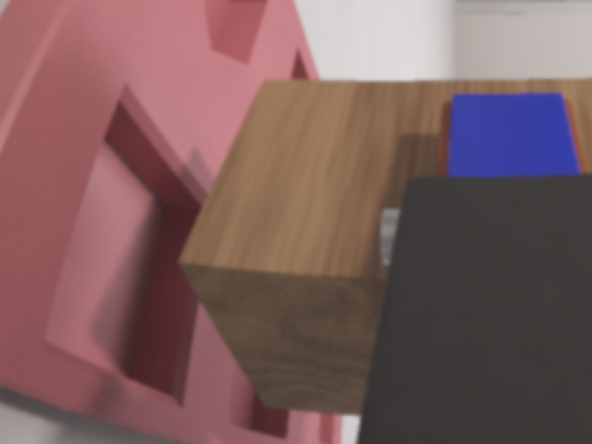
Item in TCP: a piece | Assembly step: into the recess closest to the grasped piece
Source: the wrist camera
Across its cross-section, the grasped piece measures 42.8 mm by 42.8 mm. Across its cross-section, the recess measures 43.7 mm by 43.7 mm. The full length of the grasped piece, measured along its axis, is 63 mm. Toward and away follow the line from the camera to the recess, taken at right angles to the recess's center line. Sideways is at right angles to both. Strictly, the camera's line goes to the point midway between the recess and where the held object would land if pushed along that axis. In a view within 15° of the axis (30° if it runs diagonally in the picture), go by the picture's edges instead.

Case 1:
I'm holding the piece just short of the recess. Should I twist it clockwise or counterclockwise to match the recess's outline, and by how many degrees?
Counterclockwise, 18 degrees.
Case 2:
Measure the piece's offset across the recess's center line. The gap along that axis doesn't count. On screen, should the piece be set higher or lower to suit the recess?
lower
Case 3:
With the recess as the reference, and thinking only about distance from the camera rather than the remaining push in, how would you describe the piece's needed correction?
Closer to the camera
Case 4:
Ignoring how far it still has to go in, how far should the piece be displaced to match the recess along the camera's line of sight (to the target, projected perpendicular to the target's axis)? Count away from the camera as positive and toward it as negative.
-1.6 mm
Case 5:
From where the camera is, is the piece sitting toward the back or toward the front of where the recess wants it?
back
